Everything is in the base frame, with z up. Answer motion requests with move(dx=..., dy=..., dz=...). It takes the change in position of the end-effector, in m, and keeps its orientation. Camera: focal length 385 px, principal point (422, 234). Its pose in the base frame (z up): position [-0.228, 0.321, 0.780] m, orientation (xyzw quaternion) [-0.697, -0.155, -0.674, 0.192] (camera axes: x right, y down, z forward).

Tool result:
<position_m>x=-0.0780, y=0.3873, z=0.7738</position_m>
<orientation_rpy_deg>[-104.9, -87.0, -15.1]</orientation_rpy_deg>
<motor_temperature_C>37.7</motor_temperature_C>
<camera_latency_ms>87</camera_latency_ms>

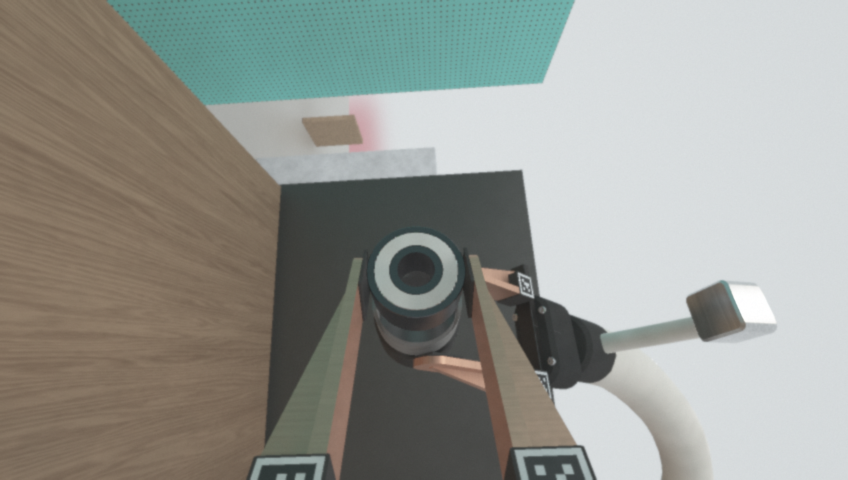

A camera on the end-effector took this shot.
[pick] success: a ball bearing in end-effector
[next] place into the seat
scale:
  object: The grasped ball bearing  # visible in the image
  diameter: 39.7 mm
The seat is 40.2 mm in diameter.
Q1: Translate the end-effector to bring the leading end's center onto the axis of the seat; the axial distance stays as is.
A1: move(dx=0.0000, dy=-0.0001, dz=0.0001)
